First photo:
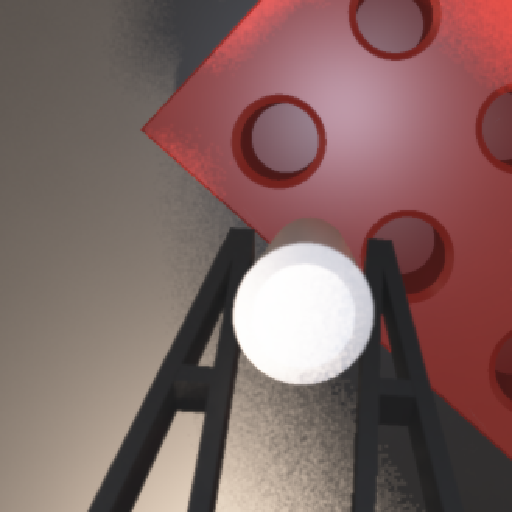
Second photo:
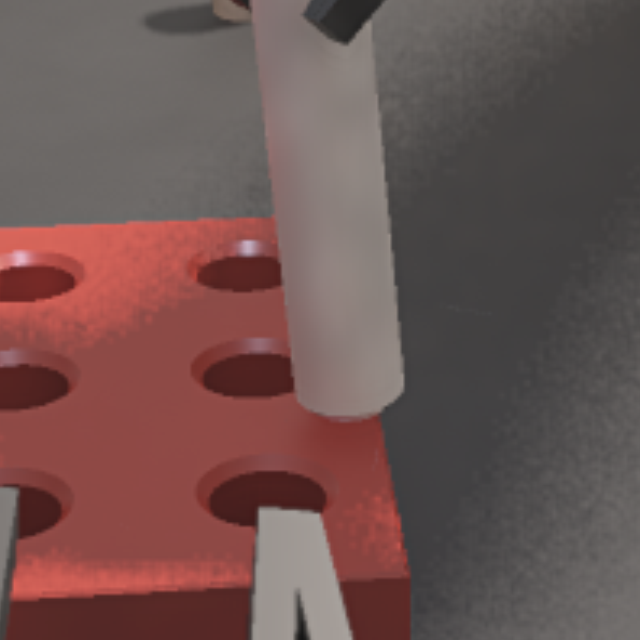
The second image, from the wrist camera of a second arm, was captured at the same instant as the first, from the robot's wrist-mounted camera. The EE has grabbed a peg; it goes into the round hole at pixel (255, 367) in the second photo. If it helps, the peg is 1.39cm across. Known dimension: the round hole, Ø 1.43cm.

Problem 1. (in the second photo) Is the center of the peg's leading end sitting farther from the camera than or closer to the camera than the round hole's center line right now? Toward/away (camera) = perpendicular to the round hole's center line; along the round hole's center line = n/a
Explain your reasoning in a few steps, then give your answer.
Tip at (351, 401), round hole at (255, 367)
Gap along the axis ≈ 1.7 mm
Pushed straight in, it lands at (351, 412)
Its miss has a component of 48.2 px closer to the camera
Scale that way ≈ 3.65 px/mm
Offset = 48.2 / 3.65 = 13.2 mm
Answer: Closer
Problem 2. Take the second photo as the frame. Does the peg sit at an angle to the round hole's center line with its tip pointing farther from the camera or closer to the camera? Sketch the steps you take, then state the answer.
Tip at (351, 401)
30 mm back along its center line: (329, 187)
If it were straight, that would be at (347, 182)
The difference has a component of 3.3 px closer to the camera
At about 3.23 px/mm, that's 3.3 / 3.23 = 1.0 mm
Its tail end leans asin(1.0 / 30) = 2° that way, so its tip points farther from the camera
Answer: Farther
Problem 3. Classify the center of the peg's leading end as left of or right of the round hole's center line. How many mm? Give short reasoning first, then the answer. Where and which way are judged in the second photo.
Tip at (351, 401), round hole at (255, 367)
Gap along the axis ≈ 1.7 mm
Pushed straight in, it lands at (351, 412)
Its miss has a component of 94.4 px right
Scale that way ≈ 7.71 px/mm
Offset = 94.4 / 7.71 = 12.2 mm
Answer: Right, 12.2 mm
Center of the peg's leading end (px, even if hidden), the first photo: (308, 255)
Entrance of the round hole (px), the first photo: (407, 256)
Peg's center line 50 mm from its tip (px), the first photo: (306, 284)
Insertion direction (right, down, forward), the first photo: [-0.07, 0.02, 1.00]
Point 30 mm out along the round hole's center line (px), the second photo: (249, 156)
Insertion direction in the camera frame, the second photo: [0.01, 0.93, 0.37]
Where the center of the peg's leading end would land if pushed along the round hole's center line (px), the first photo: (309, 254)
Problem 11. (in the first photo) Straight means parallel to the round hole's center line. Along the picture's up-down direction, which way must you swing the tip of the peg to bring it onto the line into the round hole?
Upward
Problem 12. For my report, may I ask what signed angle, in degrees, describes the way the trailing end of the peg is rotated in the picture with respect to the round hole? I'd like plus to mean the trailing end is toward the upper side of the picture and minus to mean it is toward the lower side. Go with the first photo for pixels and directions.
+5°
